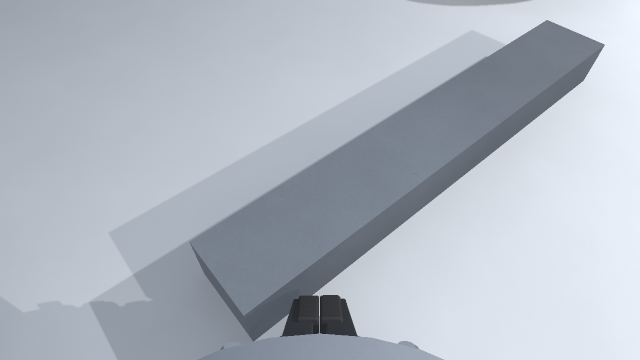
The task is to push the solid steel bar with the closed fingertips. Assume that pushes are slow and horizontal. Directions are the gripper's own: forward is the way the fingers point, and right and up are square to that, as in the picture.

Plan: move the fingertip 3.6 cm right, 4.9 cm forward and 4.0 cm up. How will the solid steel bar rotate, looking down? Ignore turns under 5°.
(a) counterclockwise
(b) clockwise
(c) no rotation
b
